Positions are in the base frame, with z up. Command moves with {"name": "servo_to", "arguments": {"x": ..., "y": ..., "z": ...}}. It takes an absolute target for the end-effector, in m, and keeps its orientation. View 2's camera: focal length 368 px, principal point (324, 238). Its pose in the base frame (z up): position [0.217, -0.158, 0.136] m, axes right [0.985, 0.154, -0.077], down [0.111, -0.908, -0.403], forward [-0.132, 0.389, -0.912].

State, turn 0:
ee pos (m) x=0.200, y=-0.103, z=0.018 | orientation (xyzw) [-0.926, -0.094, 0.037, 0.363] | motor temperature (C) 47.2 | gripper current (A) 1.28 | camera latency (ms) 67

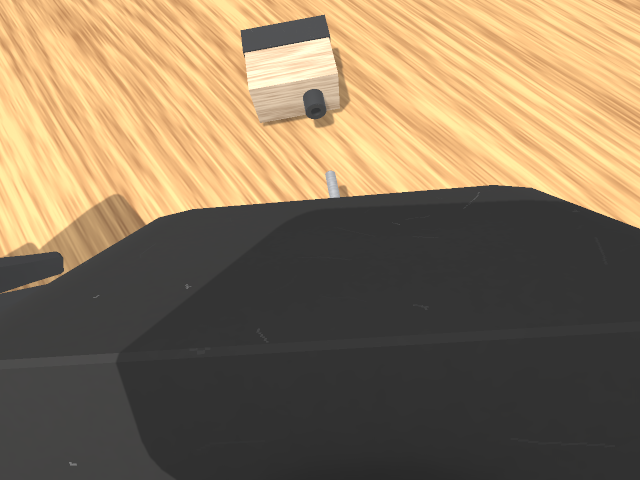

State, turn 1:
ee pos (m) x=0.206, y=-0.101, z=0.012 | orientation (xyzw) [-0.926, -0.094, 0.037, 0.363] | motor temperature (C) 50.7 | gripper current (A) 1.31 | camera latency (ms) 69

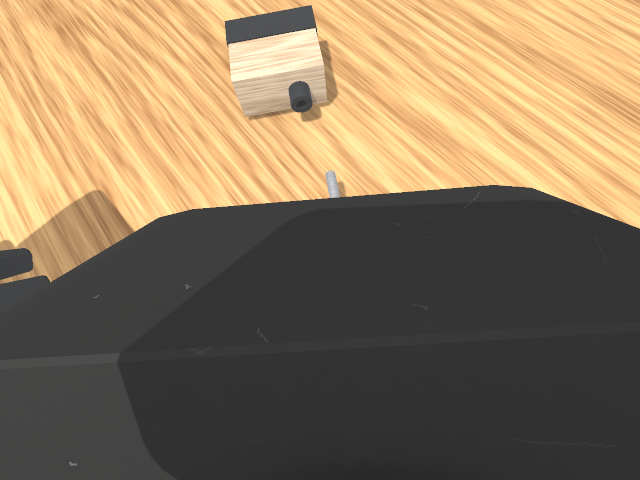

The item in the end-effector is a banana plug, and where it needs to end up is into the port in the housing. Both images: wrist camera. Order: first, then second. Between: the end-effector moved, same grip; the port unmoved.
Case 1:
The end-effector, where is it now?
x=0.206, y=-0.101, z=0.012
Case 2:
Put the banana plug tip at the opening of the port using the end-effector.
{"name": "servo_to", "arguments": {"x": 0.189, "y": -0.067, "z": 0.012}}
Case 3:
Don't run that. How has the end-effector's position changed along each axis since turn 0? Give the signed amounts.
x=0.006, y=0.002, z=-0.006
